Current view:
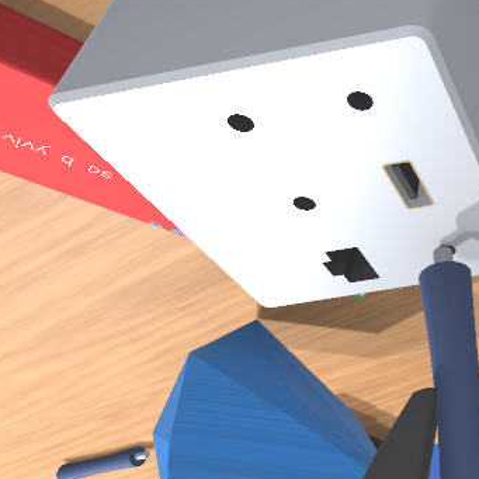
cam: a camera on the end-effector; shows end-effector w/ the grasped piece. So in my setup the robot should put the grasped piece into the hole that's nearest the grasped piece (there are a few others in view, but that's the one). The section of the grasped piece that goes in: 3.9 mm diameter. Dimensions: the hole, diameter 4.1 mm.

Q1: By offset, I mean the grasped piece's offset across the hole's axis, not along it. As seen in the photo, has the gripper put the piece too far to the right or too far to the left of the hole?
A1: It has put it too far to the left.

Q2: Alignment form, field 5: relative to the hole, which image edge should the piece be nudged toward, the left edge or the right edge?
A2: Right edge

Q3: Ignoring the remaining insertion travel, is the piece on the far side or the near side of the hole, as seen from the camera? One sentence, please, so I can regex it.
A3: It is on the near side.

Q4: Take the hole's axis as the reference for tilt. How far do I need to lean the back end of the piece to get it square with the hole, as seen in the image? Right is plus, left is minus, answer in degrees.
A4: -9°

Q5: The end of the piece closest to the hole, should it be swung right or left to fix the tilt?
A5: It should be swung right.

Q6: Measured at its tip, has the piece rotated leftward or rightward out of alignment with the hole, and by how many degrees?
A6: Leftward, 9°
